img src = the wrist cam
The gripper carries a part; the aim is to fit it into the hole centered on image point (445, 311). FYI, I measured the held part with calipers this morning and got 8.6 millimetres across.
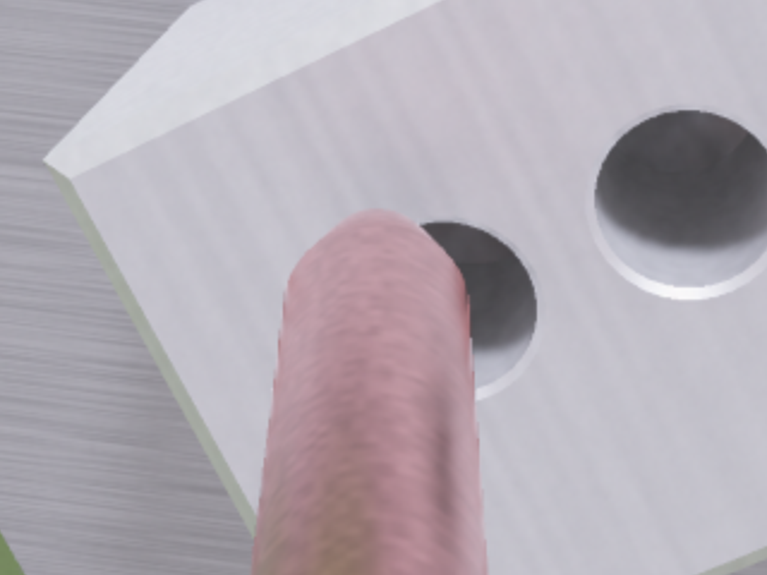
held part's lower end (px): (377, 259)
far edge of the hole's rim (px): (422, 392)
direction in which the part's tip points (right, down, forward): [0.00, -0.32, 0.95]
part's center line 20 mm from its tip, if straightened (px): (316, 436)
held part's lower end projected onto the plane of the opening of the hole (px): (389, 225)
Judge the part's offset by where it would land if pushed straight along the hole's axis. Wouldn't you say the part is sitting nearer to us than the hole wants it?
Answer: Yes
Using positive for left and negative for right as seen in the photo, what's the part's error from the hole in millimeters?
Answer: +4.0 mm
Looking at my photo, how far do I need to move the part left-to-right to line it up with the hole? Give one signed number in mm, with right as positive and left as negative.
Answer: +4.0 mm
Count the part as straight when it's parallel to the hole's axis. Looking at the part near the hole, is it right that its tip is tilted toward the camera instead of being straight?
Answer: Yes
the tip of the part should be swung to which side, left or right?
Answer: right
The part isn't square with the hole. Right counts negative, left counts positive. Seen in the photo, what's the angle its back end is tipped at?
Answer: -7°
